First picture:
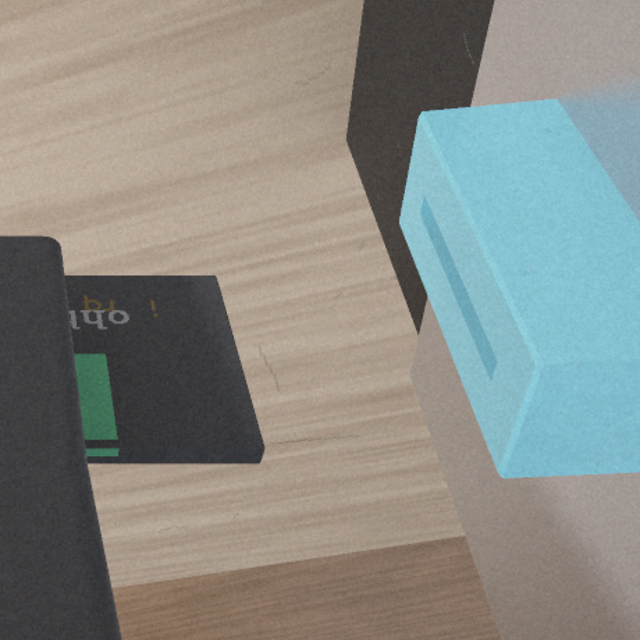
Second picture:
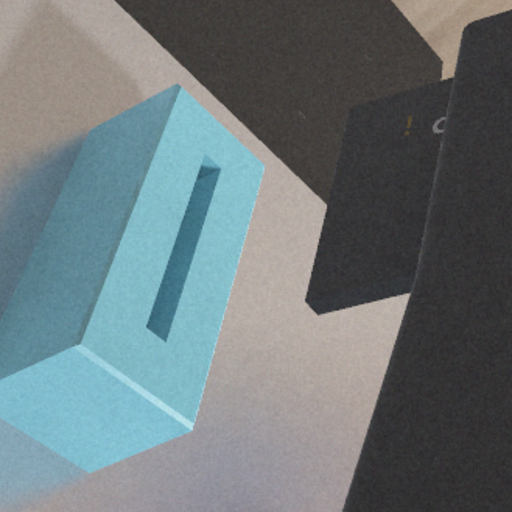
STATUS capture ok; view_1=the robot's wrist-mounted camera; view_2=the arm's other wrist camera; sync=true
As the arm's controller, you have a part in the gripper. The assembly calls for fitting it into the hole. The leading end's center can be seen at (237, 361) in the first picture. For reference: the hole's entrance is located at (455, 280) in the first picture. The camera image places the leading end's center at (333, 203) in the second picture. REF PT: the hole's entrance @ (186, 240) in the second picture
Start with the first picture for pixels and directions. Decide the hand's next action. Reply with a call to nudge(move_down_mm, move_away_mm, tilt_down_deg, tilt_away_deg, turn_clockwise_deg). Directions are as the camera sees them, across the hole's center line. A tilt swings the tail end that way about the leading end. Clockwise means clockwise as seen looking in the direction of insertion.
nudge(-6.5, 4.0, 4, 8, 2)
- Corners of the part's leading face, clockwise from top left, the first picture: (217, 275), (266, 448), (261, 463), (213, 290)
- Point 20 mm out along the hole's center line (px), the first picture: (247, 295)
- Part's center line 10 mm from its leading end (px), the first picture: (135, 361)
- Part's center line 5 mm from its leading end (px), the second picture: (381, 190)
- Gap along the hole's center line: 21.9 mm
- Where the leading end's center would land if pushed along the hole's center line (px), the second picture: (156, 286)
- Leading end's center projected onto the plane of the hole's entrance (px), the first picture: (474, 347)
